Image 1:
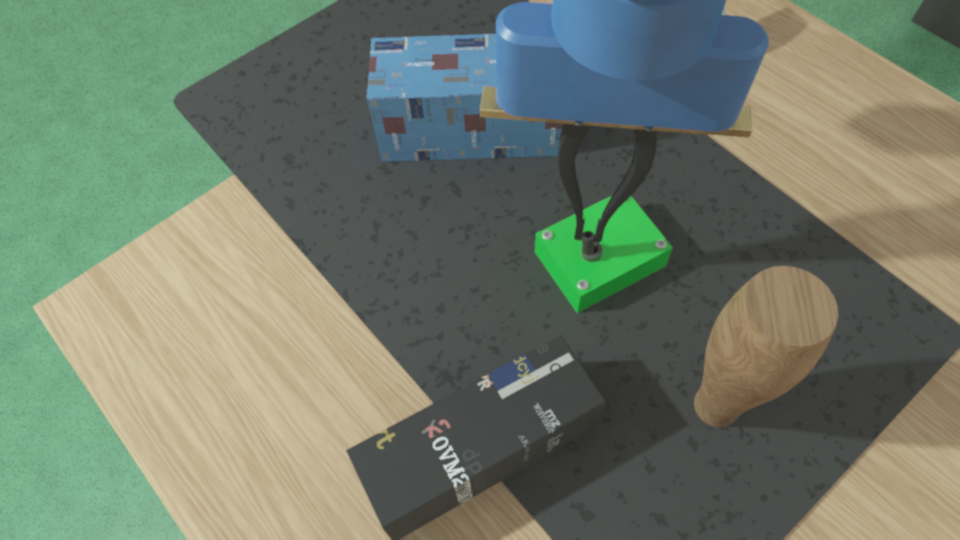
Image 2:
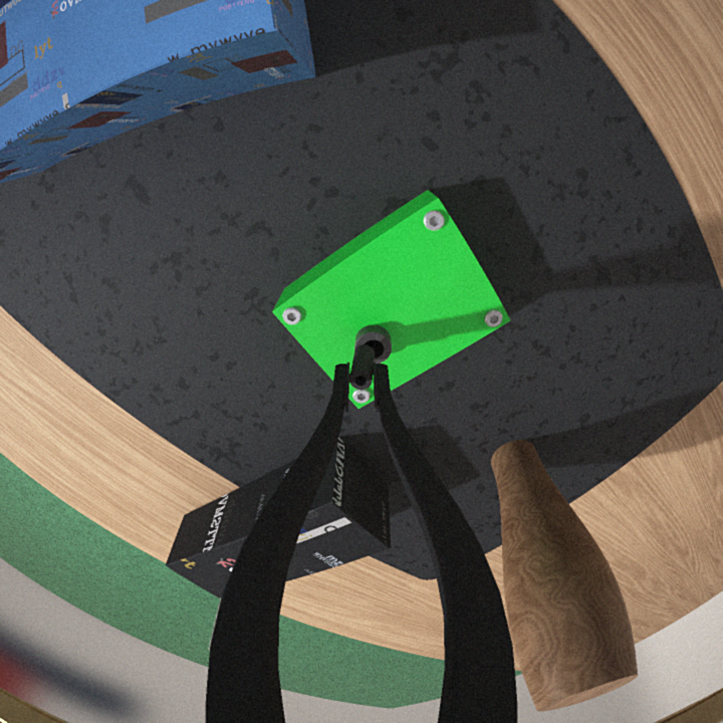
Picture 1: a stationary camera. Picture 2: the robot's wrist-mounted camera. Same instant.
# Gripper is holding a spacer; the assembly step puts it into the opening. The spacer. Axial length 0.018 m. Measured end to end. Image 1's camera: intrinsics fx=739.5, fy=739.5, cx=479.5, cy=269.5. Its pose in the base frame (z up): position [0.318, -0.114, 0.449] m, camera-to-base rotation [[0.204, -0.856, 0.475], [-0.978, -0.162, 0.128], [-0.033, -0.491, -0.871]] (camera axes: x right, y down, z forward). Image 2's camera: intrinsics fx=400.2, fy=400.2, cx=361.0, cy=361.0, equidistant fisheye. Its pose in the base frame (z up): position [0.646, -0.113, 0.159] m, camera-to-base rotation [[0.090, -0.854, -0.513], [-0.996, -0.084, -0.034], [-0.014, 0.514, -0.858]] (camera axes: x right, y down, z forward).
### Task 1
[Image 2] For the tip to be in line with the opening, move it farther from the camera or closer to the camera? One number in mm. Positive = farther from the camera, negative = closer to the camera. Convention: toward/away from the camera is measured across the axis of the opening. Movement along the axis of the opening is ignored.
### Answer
-1.7
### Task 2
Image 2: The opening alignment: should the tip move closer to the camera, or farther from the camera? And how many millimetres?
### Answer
Closer, 1.7 mm
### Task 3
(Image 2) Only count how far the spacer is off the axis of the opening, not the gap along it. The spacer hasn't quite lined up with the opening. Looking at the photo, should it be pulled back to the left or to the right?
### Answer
It should be pulled back to the right.
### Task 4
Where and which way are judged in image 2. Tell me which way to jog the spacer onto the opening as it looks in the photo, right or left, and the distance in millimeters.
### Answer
Right, 3.2 millimeters
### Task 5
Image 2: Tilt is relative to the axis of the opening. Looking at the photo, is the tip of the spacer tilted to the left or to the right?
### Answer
To the right.
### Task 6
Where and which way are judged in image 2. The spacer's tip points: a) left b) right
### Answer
b
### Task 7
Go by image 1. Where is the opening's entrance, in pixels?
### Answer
(592, 248)
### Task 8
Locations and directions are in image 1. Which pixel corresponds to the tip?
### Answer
(587, 250)
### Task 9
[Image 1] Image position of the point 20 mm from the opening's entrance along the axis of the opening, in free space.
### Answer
(595, 232)
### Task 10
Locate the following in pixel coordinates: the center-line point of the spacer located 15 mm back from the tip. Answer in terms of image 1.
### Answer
(588, 237)
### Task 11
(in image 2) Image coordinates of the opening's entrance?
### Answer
(373, 349)
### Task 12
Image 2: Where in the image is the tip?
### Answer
(364, 353)
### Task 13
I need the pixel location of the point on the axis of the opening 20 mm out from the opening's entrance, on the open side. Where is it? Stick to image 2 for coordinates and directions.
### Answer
(373, 379)
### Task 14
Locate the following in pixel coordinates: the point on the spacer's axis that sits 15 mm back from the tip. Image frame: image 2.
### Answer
(361, 375)
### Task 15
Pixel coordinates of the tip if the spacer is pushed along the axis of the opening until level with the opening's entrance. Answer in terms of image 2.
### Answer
(364, 353)
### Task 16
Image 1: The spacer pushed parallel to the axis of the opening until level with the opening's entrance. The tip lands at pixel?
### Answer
(587, 250)
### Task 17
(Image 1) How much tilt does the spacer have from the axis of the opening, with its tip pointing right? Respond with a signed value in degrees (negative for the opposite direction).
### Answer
3.6
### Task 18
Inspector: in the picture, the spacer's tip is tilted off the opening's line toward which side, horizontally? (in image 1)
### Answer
Right
